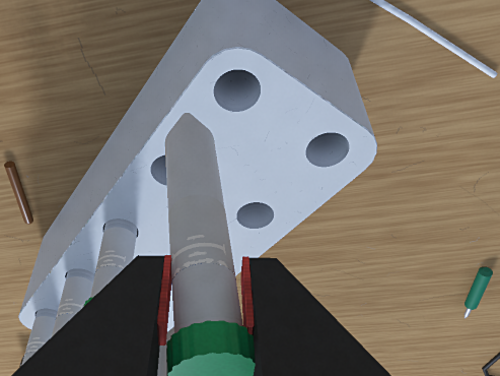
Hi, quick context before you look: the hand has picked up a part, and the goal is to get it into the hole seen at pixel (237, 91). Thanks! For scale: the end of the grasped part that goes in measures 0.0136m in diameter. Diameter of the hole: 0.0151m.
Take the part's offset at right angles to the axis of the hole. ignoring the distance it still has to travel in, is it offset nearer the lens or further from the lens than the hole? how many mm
nearer the lens, 2.8 mm

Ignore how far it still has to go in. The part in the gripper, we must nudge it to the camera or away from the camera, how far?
Away from the camera, 2.8 mm.

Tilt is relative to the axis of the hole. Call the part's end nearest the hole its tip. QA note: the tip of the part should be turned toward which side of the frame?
Right

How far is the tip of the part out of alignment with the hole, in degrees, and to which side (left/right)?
5.7 degrees, left

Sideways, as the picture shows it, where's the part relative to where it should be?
Too far left

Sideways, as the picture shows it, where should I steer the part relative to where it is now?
Further right

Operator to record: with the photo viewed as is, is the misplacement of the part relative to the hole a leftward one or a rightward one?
Leftward
